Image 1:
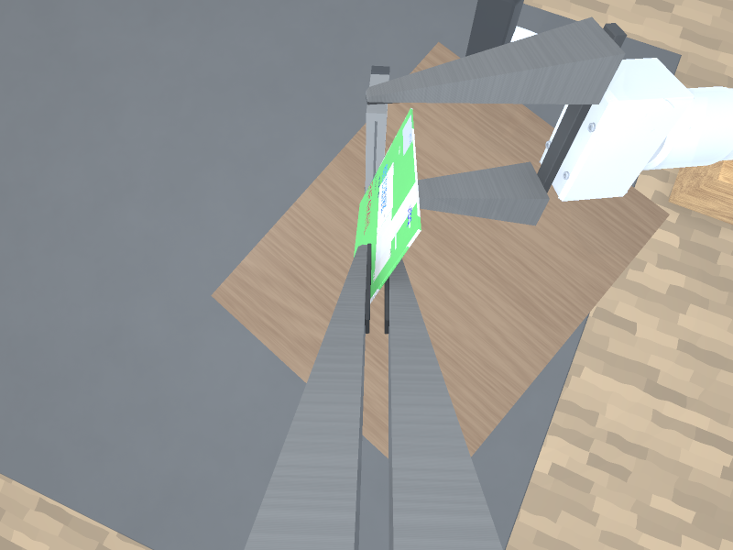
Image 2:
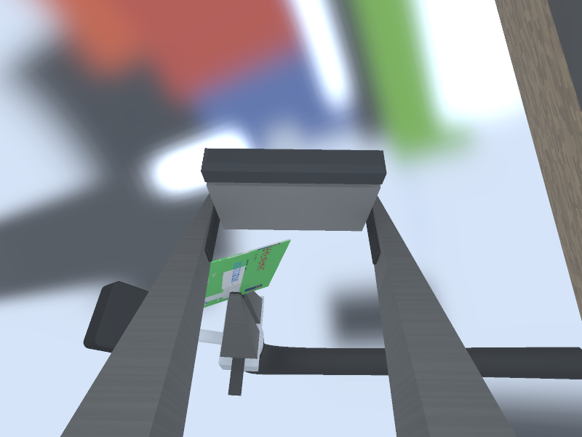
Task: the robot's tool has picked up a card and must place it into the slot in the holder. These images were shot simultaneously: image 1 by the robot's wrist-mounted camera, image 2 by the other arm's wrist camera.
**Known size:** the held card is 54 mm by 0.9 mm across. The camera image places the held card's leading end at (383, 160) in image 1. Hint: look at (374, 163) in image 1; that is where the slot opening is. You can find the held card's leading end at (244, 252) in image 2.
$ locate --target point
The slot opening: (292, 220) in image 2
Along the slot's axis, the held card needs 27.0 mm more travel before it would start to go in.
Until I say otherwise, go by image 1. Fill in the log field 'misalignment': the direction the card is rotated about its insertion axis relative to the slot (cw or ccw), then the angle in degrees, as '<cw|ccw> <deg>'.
cw 23.0
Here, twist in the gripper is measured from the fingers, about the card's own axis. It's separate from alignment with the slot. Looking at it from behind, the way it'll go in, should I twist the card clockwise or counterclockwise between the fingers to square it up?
counterclockwise
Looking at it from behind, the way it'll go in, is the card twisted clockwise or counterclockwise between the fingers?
clockwise
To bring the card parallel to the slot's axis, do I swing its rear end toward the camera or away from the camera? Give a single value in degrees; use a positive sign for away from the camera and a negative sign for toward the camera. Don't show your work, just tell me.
11.8
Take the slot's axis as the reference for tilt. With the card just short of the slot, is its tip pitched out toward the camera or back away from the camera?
Back away from the camera
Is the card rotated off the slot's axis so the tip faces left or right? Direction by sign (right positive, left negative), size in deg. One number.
-0.5
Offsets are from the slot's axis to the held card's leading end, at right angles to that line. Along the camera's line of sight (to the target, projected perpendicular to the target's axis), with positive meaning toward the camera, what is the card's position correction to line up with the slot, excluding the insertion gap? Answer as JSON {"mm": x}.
{"mm": -25.5}
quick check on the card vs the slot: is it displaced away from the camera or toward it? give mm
toward the camera, 25.5 mm
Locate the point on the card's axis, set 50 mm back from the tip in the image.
(380, 223)
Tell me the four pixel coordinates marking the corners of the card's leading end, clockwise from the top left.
(409, 110), (410, 111), (362, 201), (360, 201)
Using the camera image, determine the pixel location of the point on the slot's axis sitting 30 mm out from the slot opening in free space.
(371, 202)
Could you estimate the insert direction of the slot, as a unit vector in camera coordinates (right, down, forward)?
[0.07, -0.82, 0.57]
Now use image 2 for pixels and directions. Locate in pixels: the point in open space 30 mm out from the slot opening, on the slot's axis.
(292, 246)
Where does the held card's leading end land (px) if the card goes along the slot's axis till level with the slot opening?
(237, 229)
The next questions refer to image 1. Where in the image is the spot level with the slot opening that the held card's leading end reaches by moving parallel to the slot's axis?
(386, 124)
